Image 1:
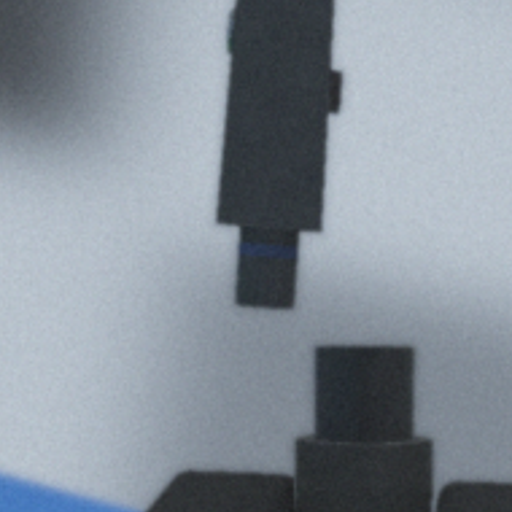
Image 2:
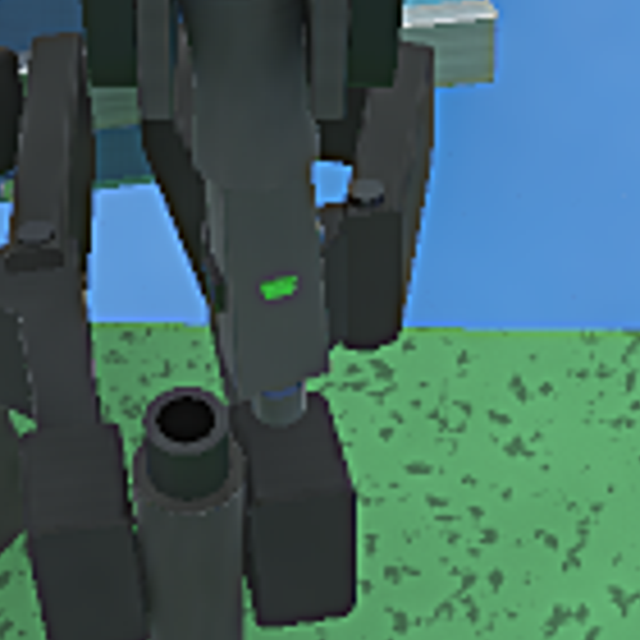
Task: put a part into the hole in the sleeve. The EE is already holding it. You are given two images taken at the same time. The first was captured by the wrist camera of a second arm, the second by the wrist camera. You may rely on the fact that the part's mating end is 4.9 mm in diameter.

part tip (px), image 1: (264, 307)
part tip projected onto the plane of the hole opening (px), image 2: (279, 425)
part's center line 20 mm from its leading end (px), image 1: (282, 52)
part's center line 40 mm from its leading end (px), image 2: (246, 45)
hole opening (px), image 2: (185, 419)
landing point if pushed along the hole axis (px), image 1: (264, 343)

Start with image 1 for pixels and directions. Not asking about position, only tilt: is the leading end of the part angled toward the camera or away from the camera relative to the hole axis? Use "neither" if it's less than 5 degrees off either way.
neither
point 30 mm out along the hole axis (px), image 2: (175, 176)
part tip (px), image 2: (279, 405)
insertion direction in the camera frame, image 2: [0.00, 0.73, 0.68]

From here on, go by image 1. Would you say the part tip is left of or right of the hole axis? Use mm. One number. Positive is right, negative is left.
-8.0

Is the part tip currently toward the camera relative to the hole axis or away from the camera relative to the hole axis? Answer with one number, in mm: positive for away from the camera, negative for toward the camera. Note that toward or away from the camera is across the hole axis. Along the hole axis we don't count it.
3.1

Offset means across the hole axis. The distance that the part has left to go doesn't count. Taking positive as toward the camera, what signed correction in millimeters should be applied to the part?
+3.1 mm
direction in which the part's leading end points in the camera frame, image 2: [0.08, 0.74, 0.67]
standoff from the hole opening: 2.9 mm
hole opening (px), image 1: (365, 345)
